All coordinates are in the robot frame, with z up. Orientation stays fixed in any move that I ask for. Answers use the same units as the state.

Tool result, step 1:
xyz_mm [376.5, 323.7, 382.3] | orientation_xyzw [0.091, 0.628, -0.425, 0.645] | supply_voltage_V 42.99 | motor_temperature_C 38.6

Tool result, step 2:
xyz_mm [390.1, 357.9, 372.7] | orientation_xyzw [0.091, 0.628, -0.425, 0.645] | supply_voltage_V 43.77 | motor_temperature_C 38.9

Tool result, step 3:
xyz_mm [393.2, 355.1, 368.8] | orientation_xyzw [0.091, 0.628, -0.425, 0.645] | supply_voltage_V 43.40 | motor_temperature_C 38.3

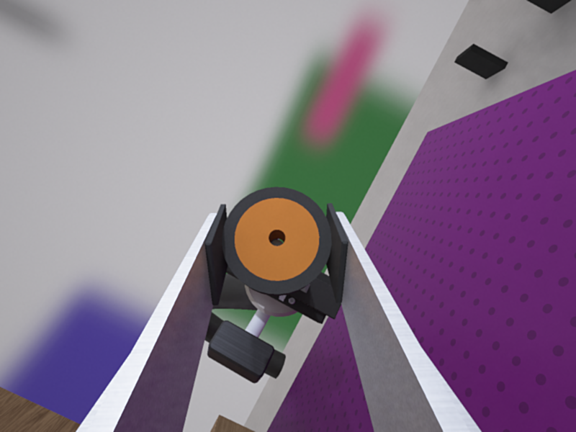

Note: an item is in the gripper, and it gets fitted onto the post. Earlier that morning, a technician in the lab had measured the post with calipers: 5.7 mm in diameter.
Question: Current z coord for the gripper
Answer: 368.8 mm
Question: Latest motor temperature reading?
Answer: 38.3 C
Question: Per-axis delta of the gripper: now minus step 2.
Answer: [3.1, -2.8, -3.9]
